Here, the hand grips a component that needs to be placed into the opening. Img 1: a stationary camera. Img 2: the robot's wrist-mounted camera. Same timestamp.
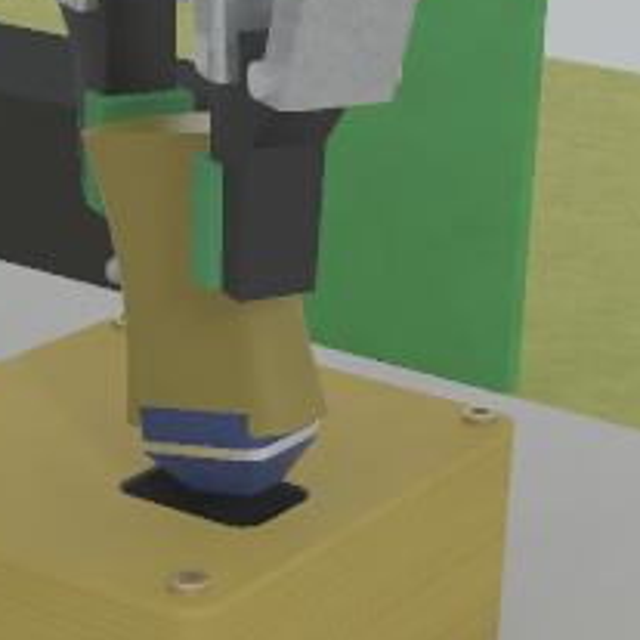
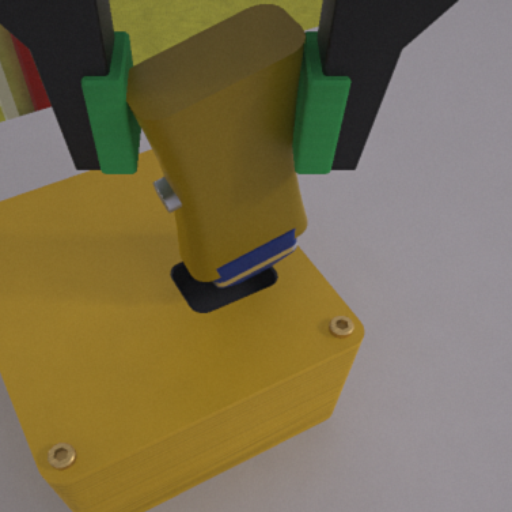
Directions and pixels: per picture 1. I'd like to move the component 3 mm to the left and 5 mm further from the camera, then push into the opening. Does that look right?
No. Tilt the component's top 9° to the right and 6° nearer to the camera, pivoting on its leading end. Turn it 2° anticlockwise, as seen from its top. Then make that move, and slide it straight in.
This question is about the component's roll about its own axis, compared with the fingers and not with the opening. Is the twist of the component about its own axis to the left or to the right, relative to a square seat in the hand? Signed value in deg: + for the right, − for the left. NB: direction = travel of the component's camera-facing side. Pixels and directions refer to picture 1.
26
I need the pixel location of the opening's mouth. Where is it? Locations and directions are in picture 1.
(214, 490)
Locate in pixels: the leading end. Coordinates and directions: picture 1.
(236, 483)
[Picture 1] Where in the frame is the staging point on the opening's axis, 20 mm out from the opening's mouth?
(217, 358)
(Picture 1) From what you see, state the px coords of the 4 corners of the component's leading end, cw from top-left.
(186, 489), (222, 471), (286, 478), (251, 496)
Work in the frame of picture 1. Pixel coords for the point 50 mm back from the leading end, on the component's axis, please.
(186, 130)
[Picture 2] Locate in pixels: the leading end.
(247, 263)
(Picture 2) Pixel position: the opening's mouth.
(223, 274)
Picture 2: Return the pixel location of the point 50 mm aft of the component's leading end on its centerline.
(211, 66)
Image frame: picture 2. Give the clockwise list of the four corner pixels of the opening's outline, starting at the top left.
(168, 269), (247, 237), (280, 279), (197, 315)
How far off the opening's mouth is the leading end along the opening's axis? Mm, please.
3 mm
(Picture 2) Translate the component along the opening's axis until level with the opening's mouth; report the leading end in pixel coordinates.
(247, 272)
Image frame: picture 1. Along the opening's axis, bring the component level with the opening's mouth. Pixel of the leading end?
(236, 504)
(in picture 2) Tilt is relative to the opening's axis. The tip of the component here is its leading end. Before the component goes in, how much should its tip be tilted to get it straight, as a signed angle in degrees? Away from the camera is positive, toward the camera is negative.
-6°
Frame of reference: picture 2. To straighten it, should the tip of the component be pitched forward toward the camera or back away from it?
The tip should be pitched forward toward the camera.
